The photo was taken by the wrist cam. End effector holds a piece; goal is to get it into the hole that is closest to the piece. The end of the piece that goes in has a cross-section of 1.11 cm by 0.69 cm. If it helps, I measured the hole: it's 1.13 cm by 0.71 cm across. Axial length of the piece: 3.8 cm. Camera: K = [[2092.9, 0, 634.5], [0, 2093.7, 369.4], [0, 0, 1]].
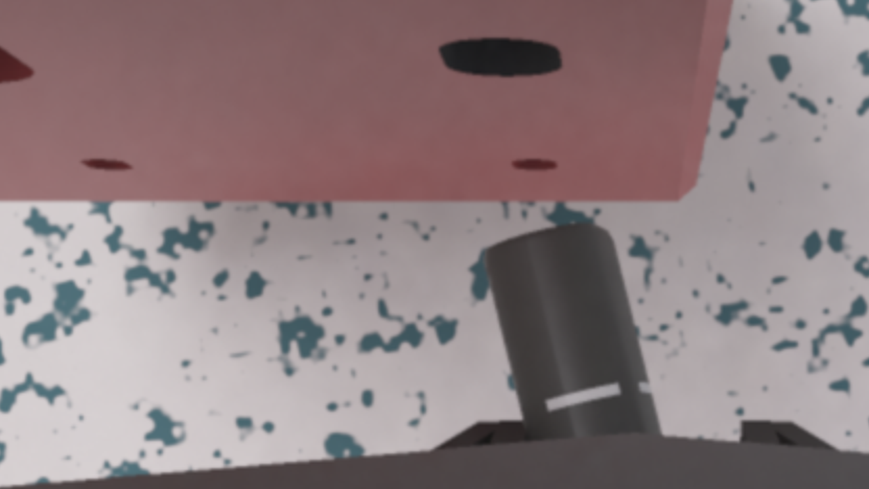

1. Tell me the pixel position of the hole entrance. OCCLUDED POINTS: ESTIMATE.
(501, 58)
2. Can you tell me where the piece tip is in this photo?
(547, 241)
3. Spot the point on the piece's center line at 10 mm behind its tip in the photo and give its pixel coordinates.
(588, 406)
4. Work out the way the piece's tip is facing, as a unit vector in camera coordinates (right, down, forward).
[-0.24, -0.97, 0.08]
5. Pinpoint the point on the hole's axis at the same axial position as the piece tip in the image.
(500, 242)
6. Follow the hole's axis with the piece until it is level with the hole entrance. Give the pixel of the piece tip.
(548, 56)
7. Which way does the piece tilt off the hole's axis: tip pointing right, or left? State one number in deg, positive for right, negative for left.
-14
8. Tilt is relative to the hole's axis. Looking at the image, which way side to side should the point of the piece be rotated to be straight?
Right
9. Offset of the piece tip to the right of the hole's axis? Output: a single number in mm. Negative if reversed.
2.8
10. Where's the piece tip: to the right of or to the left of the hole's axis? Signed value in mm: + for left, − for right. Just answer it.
-2.8
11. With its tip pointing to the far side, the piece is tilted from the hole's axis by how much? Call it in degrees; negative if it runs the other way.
2
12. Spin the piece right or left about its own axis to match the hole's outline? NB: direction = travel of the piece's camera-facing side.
right
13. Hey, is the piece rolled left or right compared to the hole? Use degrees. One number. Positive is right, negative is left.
-11
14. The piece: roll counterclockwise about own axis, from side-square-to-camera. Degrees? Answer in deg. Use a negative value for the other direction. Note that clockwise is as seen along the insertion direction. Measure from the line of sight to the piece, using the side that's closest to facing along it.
12
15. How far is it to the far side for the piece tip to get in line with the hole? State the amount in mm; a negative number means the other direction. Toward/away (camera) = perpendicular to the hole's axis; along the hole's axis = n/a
0.5
